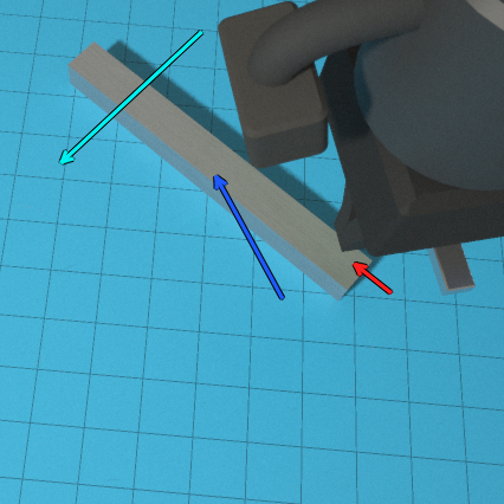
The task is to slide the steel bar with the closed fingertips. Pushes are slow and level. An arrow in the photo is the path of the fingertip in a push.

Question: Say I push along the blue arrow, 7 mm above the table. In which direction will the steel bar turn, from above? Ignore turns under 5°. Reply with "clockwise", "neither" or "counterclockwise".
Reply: counterclockwise
